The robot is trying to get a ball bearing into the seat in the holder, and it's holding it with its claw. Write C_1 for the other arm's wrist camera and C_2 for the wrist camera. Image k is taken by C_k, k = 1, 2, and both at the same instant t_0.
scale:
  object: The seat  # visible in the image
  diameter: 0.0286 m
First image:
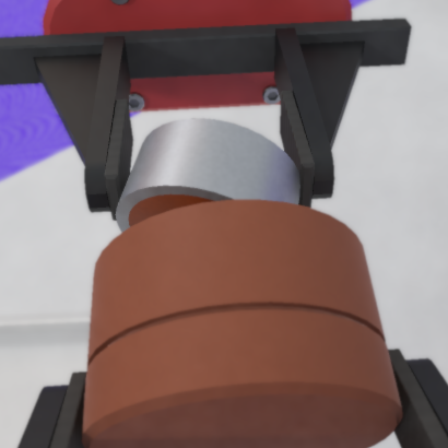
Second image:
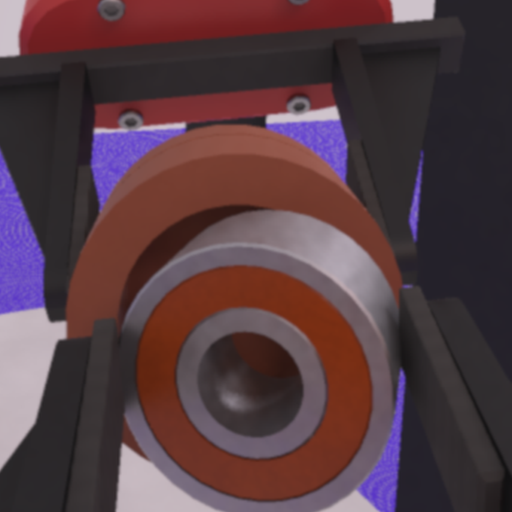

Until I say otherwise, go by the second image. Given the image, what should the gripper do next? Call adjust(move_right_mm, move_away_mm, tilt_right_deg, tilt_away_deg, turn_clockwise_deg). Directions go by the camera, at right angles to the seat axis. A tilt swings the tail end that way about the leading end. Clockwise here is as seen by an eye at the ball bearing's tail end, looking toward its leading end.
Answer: adjust(-4.2, 0.6, 17, 3, 0)
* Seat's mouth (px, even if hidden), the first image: [230, 277]
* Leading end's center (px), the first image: [201, 238]
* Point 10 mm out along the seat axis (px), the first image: [226, 222]
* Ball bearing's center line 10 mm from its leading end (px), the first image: [215, 187]
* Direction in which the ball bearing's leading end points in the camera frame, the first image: [-0.22, 0.80, -0.56]
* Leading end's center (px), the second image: [276, 332]
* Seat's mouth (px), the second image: [237, 321]
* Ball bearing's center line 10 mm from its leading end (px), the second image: [256, 371]
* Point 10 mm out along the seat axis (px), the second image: [241, 357]
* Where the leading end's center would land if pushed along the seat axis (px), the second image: [271, 309]
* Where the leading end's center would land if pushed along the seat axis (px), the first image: [202, 276]
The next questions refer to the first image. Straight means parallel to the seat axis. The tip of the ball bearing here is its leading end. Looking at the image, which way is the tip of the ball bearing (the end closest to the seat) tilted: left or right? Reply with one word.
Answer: left
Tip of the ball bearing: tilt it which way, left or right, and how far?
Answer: 17° to the right
